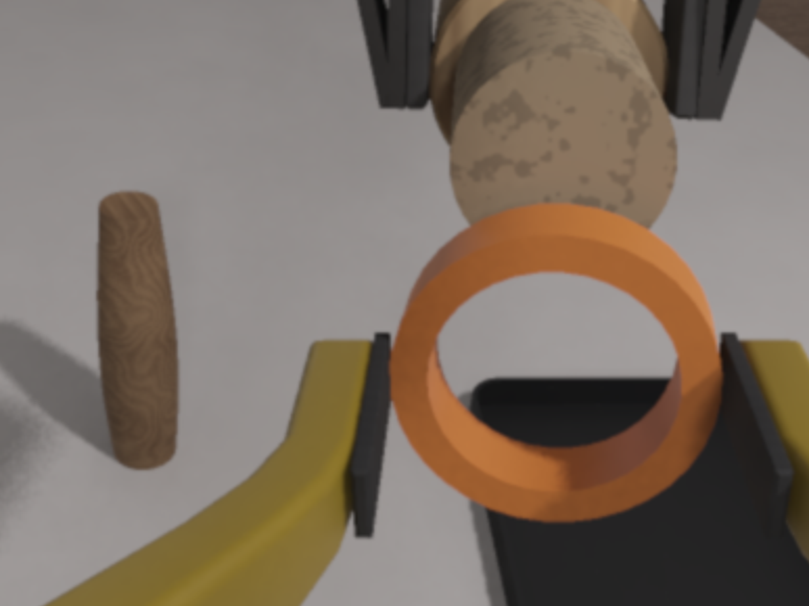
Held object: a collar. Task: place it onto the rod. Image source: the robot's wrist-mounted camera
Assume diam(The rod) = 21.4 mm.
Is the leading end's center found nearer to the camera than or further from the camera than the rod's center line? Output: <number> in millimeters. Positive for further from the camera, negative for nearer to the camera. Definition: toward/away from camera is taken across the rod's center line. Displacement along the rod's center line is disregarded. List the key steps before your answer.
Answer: Leading end at [556, 348], rod at [563, 165]
Gap along the axis ≈ 1.9 mm
Pushed straight on, it lands at [555, 339]
Its miss has a component of 170.8 px further from the camera
Scale that way ≈ 9.38 px/mm
Offset = 170.8 / 9.38 = 18.2 mm
So: 18.2
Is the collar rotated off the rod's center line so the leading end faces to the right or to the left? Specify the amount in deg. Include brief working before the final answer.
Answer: Leading end at [556, 348]
10 mm back along its center line: [552, 400]
If it were straight, that would be at [562, 400]
The difference has a component of 10.0 px to the left
At about 10.89 px/mm, that's 10.0 / 10.89 = 0.9 mm
Its rear end leans asin(0.9 / 10) = 5° that way, so its leading end points to the right
So: 5° right
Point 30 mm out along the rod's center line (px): [589, 309]
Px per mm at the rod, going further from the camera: 10.1
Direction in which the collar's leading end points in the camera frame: [0.09, -0.47, 0.88]
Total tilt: 5°
